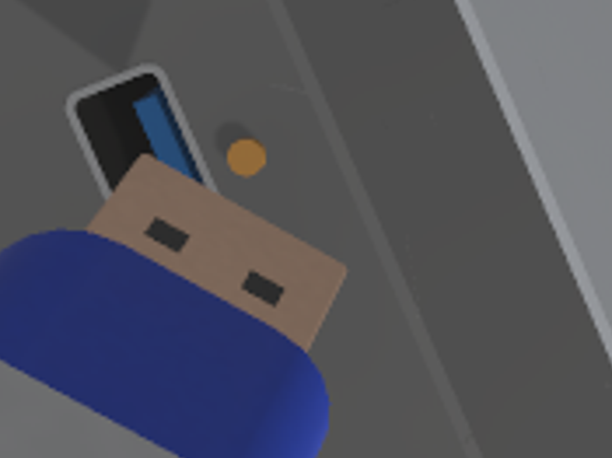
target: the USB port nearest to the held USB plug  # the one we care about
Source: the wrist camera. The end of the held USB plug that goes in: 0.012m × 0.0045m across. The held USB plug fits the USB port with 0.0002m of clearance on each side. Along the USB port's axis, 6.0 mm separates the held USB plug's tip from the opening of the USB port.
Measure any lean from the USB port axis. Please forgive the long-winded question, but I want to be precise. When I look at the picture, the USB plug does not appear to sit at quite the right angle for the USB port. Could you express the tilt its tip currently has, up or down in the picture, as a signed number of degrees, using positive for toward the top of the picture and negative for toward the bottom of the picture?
+7°
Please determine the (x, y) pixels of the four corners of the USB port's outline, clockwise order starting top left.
[71, 102], [154, 69], [247, 278], [164, 310]
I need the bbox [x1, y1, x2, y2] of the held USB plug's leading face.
[100, 149, 351, 332]
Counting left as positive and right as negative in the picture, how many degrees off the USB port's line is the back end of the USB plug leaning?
-3°
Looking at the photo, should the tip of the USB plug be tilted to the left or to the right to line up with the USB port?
To the right.
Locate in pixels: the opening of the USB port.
[159, 190]
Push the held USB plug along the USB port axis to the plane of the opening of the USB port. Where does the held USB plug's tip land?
[266, 202]
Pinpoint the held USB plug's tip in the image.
[226, 241]
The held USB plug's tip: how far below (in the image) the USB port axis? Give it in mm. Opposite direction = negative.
0.6
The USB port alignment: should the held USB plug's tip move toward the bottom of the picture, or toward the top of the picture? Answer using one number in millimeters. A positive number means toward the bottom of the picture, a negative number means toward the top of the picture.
-0.6
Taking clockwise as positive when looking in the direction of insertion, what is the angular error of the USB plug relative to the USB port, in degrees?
-34°
